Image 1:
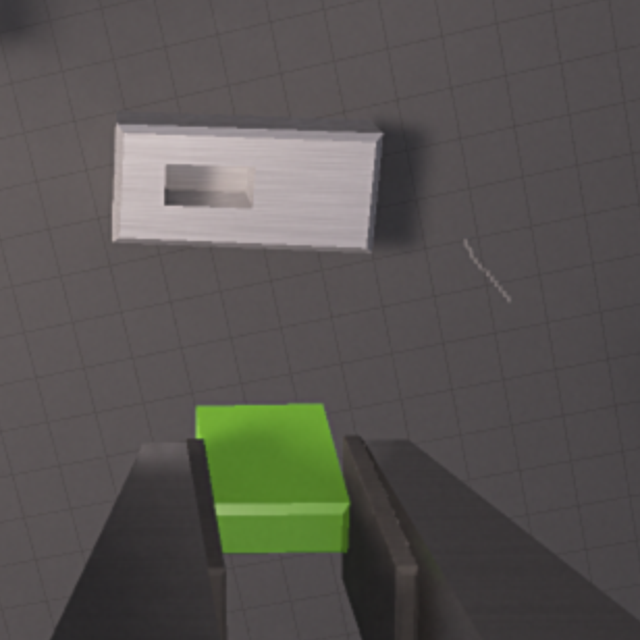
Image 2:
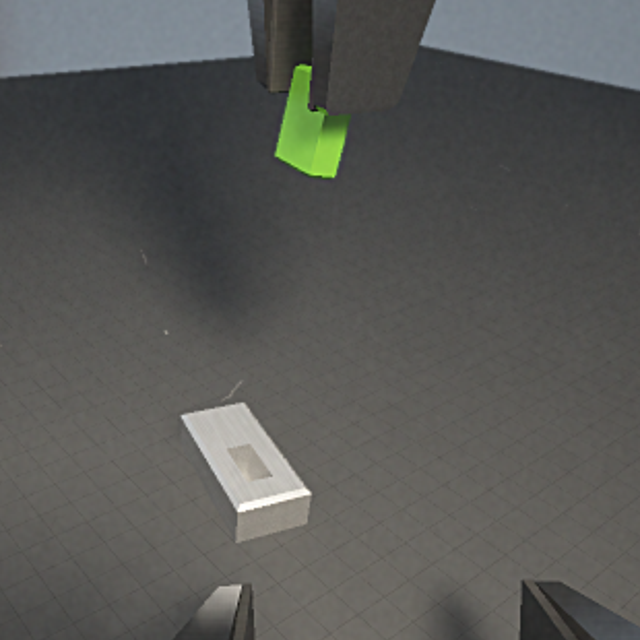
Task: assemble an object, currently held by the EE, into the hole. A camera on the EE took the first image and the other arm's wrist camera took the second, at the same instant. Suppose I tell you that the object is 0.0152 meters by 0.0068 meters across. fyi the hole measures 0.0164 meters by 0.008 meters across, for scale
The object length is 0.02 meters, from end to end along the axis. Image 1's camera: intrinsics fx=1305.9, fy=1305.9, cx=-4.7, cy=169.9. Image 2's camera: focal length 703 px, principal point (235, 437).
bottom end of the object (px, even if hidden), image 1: (258, 424)
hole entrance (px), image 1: (209, 186)
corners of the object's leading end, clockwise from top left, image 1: (203, 408), (314, 405), (312, 440), (203, 442)
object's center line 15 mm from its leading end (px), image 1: (273, 502)
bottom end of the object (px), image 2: (303, 170)
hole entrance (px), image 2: (248, 462)
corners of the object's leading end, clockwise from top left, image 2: (279, 160), (297, 162), (328, 179), (309, 177)
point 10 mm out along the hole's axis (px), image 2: (250, 435)
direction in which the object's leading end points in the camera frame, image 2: [-0.20, 0.83, 0.52]
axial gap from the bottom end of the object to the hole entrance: 84.2 mm
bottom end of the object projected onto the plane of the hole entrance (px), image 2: (273, 456)
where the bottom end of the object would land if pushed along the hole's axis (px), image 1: (208, 229)

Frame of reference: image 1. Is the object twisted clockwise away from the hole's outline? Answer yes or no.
No

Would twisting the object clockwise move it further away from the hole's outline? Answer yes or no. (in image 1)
No

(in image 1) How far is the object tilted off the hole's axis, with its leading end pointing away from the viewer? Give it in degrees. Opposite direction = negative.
-10

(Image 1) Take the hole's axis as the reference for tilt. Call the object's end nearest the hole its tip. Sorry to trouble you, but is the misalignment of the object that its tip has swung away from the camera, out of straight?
No

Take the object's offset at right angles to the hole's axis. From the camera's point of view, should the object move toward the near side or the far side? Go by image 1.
Toward the near side.

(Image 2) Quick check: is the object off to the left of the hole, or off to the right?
It's off to the right.

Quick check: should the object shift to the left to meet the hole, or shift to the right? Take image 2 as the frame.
It should shift to the left.
